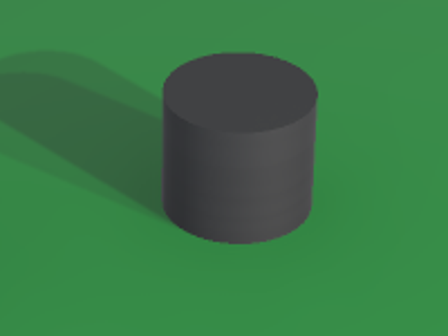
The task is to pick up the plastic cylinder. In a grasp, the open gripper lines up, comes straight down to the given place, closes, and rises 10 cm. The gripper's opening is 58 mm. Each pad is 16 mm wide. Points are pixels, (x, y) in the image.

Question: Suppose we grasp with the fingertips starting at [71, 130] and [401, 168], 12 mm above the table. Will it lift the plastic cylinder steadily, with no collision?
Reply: Yes
